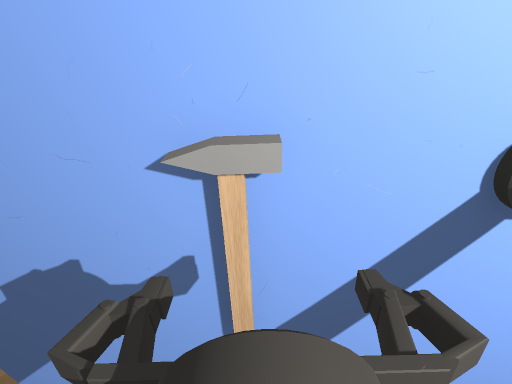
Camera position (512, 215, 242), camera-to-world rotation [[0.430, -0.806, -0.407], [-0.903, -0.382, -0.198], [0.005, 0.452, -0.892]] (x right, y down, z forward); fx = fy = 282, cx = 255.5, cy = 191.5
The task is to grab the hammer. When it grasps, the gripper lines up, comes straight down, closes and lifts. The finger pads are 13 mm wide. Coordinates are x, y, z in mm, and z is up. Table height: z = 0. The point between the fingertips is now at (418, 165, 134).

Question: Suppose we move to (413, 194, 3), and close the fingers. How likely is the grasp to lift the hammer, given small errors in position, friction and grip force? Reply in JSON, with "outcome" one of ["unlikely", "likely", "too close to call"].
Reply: {"outcome": "too close to call"}
